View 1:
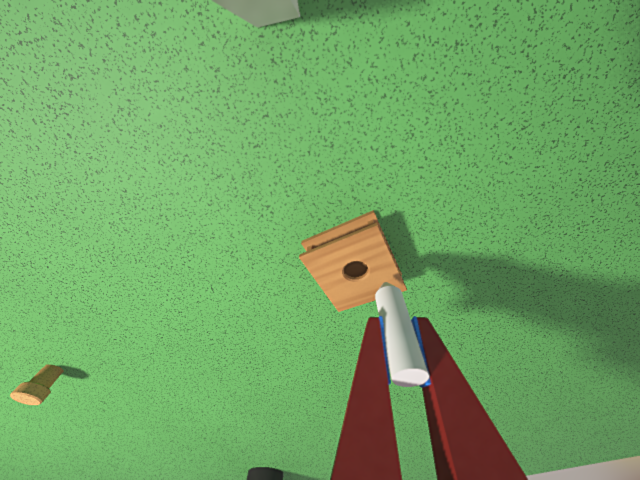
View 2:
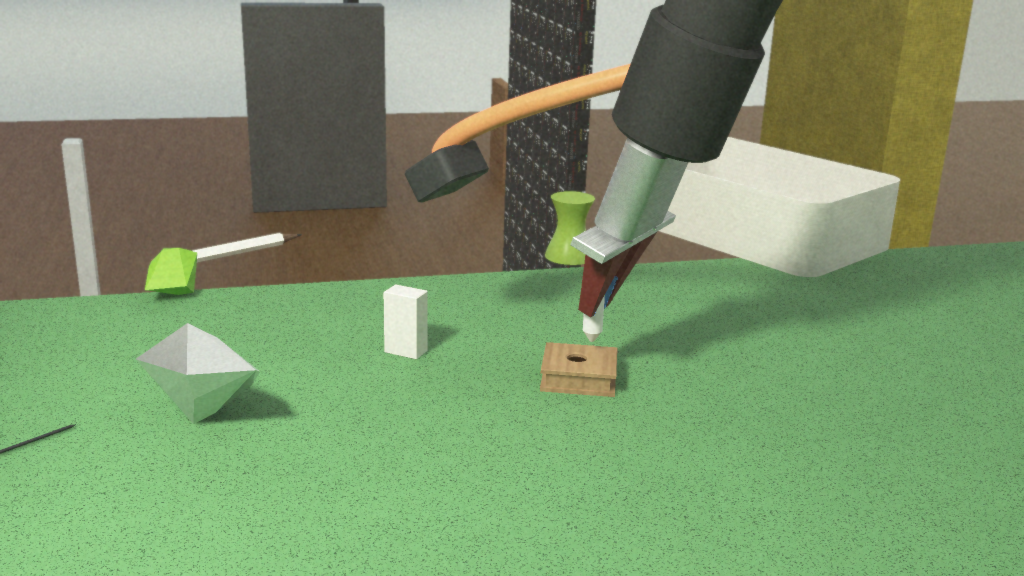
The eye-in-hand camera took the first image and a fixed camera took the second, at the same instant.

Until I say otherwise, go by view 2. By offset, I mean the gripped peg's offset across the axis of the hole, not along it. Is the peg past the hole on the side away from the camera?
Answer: Yes
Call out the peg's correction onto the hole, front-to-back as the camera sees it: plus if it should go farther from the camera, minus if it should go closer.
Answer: -12.1 mm
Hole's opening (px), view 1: (356, 271)
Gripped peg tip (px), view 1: (385, 284)
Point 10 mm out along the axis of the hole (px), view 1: (357, 284)
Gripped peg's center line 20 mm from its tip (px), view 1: (393, 315)
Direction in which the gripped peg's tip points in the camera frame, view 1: [0.02, -0.57, 0.82]
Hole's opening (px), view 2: (577, 357)
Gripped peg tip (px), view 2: (591, 340)
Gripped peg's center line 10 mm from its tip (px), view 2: (592, 327)
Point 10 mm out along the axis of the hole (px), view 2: (577, 343)
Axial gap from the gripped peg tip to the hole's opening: 6.9 mm
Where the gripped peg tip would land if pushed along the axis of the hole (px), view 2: (591, 350)
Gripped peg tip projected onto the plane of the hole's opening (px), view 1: (383, 275)
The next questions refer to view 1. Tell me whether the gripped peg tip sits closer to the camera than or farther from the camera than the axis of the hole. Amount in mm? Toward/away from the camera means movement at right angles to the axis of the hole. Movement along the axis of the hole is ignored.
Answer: 5.7 mm farther
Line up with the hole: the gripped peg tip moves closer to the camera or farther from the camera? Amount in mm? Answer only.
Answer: 5.7 mm closer
